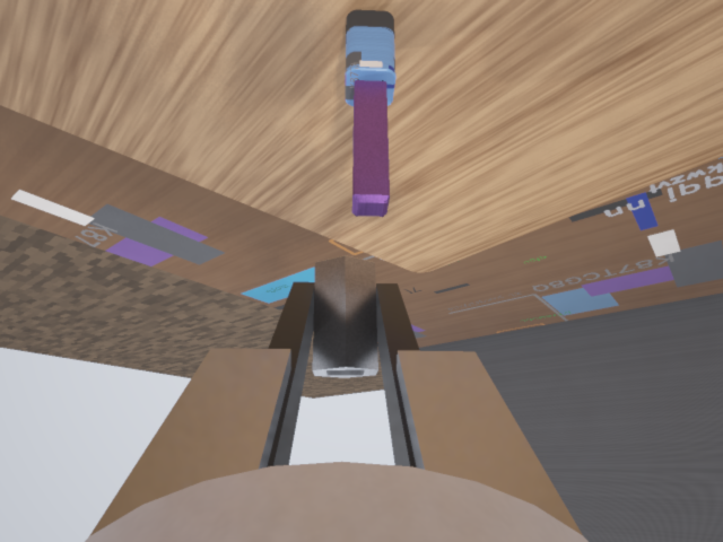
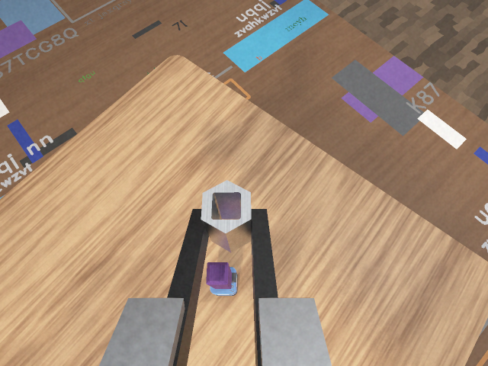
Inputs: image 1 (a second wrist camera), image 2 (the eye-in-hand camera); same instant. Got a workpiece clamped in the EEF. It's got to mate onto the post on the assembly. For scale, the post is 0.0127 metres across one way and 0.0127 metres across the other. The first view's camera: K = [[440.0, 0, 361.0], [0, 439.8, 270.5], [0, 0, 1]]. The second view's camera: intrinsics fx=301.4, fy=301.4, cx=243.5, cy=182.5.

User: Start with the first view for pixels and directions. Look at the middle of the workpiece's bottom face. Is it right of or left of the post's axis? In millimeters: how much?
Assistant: 9.1 mm left
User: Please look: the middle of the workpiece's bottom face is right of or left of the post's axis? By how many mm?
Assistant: 9.1 mm left
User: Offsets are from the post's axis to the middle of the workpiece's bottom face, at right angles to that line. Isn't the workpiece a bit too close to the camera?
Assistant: No
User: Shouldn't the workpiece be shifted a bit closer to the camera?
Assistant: Yes
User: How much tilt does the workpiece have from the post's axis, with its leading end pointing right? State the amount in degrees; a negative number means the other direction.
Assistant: -1
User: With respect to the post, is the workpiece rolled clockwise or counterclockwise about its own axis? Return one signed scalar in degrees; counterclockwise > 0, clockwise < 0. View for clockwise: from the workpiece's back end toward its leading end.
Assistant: 0
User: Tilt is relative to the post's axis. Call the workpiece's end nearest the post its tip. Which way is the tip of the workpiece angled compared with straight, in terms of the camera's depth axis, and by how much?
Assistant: Toward the camera, 3°
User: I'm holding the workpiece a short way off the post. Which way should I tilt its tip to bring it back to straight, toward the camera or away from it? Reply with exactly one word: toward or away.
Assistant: away
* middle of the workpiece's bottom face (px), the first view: [345, 268]
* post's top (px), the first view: [370, 209]
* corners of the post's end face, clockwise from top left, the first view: [355, 201], [386, 201], [384, 217], [355, 217]
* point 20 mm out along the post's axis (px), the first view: [370, 261]
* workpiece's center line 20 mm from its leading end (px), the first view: [345, 318]
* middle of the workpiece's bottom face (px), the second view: [231, 230]
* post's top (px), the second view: [217, 272]
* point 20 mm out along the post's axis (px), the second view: [213, 269]
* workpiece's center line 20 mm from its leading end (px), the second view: [229, 219]
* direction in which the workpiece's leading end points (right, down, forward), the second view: [0.02, 0.42, 0.91]
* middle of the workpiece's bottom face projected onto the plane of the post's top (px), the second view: [232, 235]
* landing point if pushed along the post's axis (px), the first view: [345, 239]
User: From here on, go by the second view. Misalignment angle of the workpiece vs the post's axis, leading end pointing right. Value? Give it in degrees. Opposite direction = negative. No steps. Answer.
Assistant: 1
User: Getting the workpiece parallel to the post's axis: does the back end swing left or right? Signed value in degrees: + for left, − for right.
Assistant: -1
